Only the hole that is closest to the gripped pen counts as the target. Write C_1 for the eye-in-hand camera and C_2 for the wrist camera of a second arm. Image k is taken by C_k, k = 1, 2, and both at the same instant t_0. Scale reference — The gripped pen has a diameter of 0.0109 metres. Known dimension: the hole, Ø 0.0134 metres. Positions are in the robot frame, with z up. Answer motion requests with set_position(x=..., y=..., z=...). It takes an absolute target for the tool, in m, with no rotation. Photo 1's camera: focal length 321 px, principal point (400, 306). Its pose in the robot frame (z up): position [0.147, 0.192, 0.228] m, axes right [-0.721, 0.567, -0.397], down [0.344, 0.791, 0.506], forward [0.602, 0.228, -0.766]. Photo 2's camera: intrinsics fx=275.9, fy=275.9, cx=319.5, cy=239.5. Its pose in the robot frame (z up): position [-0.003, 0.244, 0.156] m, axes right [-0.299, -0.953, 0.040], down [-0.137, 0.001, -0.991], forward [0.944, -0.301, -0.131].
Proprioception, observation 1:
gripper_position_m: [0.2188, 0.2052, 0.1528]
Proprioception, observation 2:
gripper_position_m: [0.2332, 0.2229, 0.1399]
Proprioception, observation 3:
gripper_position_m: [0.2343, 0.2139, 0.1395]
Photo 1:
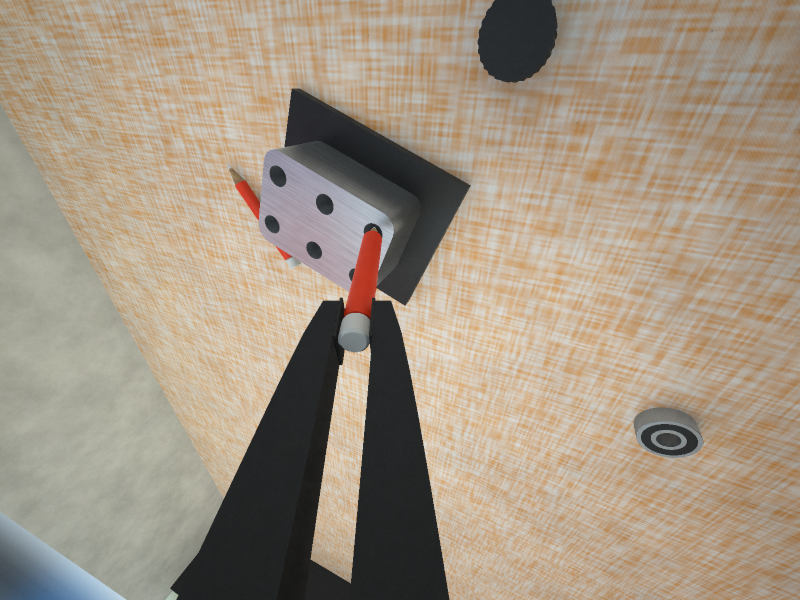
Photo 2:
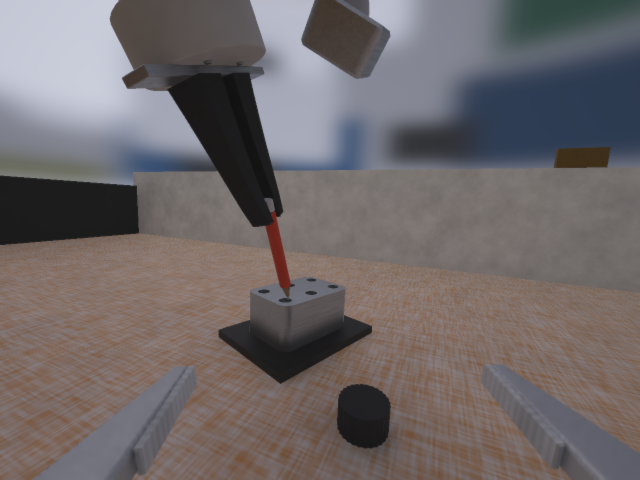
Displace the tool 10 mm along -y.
set_position(x=0.2343, y=0.2039, z=0.1395)
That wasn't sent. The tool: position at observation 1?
[0.2188, 0.2052, 0.1528]
